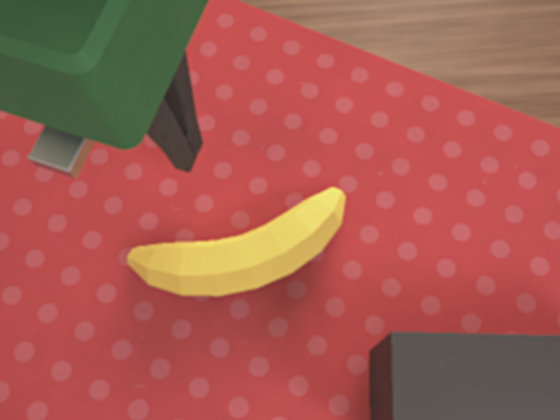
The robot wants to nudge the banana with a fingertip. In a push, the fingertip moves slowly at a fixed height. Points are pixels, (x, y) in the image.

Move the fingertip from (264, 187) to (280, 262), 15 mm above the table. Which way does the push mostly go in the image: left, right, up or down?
down

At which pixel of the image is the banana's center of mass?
(245, 251)

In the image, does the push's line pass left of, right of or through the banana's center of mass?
Right of it

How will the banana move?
It slides, and turns clockwise by about 35° (seen from above).
